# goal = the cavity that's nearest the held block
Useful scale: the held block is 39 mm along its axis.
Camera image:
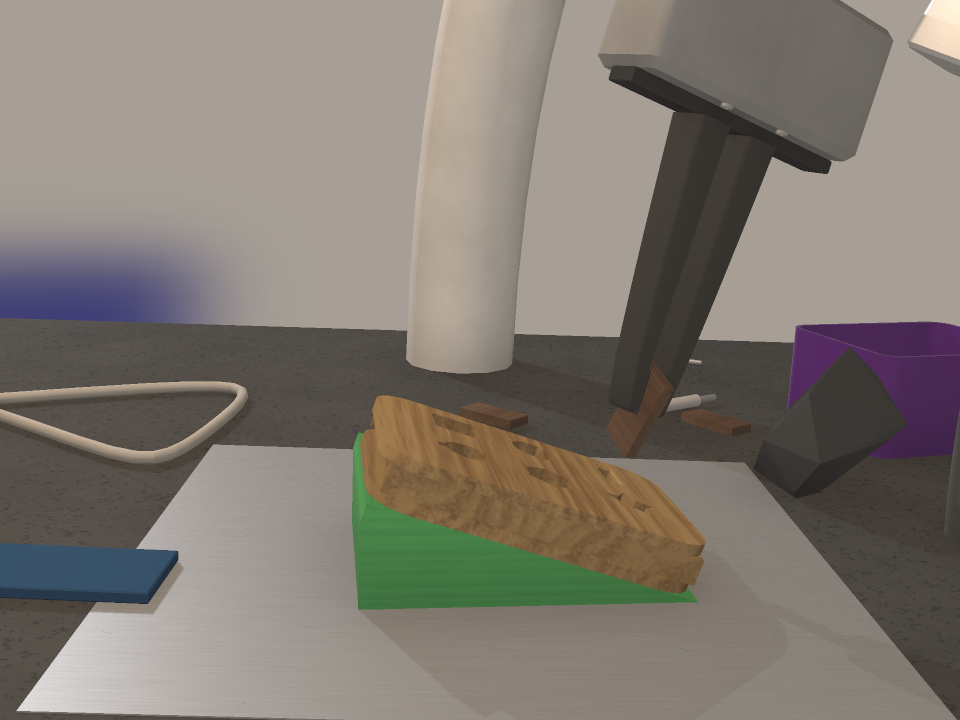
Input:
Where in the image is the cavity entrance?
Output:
[608, 474]
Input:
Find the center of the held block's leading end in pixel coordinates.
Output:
[620, 443]
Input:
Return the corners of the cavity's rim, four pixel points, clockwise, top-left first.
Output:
[596, 465], [609, 469], [621, 483], [607, 479]
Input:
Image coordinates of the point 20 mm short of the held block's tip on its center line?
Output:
[639, 408]
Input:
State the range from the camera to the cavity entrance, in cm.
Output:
48.4 cm
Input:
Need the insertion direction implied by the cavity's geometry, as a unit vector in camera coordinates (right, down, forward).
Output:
[-0.34, 0.93, 0.16]
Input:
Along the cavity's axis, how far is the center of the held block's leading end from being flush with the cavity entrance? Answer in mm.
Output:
14.5 mm
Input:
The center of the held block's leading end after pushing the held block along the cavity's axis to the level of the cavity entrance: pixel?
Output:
[608, 473]
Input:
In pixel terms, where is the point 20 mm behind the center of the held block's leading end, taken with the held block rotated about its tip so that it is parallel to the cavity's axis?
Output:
[636, 400]
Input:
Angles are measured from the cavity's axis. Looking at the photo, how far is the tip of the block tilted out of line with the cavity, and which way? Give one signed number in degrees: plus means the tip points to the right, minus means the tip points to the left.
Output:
-7°
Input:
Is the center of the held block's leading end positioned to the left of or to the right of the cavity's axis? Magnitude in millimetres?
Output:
Left, 0.3 mm
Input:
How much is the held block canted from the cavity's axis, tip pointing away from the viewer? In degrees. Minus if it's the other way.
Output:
+23
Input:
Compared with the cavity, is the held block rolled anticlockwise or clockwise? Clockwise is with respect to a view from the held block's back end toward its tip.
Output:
Anticlockwise
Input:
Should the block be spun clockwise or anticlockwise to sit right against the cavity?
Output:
clockwise
